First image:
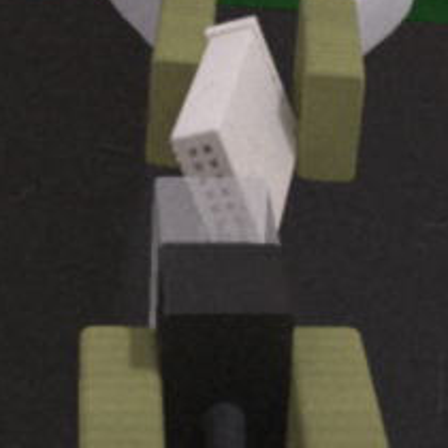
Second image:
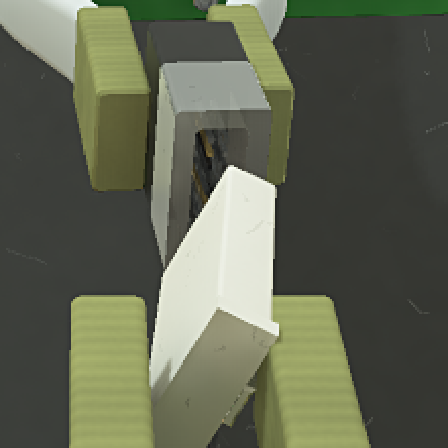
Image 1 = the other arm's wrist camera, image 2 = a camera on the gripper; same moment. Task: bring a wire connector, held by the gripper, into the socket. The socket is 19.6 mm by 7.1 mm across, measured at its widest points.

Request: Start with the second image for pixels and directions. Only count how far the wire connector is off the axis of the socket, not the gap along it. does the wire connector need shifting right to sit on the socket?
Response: yes
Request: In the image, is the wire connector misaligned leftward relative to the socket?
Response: Yes
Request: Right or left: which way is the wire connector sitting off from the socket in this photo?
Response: left
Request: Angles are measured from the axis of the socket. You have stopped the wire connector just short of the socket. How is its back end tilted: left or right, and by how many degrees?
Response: Left, 13.5°
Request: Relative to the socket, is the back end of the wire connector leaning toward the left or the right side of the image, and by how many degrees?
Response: Toward the left side, 13.5 degrees
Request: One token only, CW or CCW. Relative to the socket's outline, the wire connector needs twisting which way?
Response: CCW
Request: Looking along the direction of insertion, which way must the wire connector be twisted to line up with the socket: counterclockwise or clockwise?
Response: counterclockwise
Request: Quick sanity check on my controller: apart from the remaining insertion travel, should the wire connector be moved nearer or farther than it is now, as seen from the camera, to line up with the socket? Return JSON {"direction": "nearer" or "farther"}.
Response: {"direction": "farther"}
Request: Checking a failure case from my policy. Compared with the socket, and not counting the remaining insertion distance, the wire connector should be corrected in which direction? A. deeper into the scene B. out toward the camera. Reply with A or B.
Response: A
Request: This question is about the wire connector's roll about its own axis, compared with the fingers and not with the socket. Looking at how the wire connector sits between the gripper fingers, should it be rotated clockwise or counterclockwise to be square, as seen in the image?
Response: Counterclockwise
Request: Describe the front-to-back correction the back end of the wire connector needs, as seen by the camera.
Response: Leaning away from the camera
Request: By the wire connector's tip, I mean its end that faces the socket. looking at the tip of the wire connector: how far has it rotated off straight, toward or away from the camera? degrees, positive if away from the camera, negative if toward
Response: +5.5°
